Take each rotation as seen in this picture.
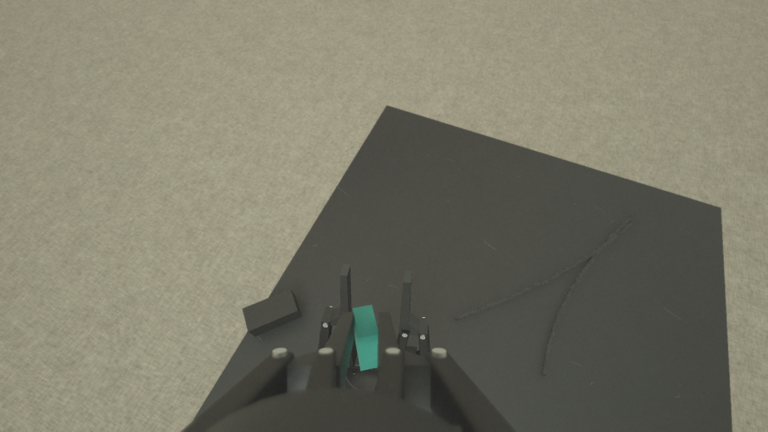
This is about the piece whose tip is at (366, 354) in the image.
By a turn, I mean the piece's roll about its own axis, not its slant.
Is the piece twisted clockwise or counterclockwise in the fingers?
Counterclockwise
